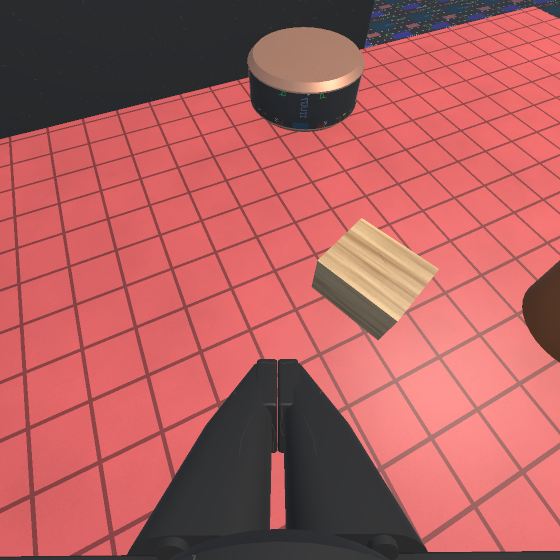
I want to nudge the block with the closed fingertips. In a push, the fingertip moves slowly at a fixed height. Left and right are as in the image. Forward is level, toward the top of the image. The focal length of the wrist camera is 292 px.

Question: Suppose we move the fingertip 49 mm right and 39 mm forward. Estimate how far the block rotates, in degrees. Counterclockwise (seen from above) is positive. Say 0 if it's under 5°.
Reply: 34

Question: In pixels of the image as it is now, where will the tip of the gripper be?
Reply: (381, 293)
